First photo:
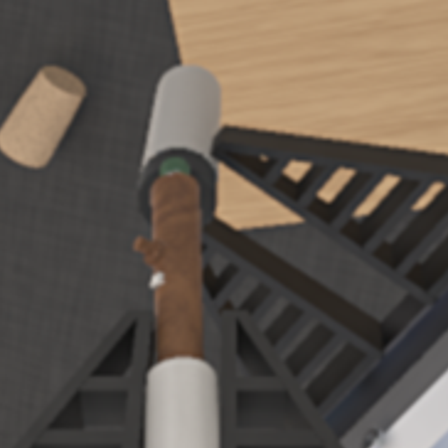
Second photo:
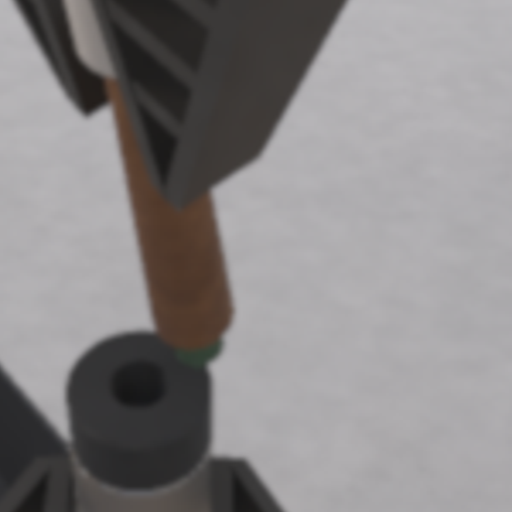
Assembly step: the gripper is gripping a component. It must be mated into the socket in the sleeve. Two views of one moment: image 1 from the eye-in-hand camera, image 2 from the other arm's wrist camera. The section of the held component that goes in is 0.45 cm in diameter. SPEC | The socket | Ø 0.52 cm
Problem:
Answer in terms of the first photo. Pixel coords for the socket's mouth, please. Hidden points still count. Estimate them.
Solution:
(177, 202)

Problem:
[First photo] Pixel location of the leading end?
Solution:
(174, 168)

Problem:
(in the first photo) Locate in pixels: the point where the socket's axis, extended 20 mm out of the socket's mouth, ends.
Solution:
(167, 280)

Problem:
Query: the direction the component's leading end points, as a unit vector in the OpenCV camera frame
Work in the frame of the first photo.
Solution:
[-0.08, -0.53, 0.85]

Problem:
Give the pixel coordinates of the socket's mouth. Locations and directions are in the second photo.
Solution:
(139, 384)

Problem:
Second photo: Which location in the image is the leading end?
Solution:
(199, 345)

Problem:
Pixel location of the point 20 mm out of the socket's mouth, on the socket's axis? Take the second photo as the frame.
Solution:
(130, 216)

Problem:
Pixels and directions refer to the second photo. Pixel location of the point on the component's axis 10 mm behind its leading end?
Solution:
(187, 281)

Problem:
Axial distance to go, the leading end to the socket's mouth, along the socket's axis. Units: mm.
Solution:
0.6 mm

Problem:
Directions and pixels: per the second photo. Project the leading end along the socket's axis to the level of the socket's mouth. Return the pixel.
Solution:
(199, 349)

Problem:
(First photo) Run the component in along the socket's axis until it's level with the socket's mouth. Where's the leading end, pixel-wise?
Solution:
(175, 166)

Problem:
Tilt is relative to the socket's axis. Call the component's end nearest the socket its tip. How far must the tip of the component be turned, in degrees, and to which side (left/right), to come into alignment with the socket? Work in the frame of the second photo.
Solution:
5.9 degrees, left

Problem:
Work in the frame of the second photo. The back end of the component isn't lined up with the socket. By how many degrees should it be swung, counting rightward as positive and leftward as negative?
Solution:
+5.9°

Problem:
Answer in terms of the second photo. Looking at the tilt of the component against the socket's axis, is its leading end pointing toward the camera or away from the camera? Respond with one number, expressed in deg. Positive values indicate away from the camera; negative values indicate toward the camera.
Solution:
+9.2

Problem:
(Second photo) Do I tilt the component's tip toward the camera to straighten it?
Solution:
Yes.

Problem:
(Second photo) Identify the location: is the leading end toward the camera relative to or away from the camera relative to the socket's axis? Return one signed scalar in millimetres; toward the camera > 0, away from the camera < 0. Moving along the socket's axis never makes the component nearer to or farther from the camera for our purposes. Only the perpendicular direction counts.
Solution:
-3.6

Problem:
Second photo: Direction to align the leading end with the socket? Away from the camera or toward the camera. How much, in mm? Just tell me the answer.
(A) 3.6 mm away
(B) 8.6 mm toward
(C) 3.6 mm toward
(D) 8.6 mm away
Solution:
C

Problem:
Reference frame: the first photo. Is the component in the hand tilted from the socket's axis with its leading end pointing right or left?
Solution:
left

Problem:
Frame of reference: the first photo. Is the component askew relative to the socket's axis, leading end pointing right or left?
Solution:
left
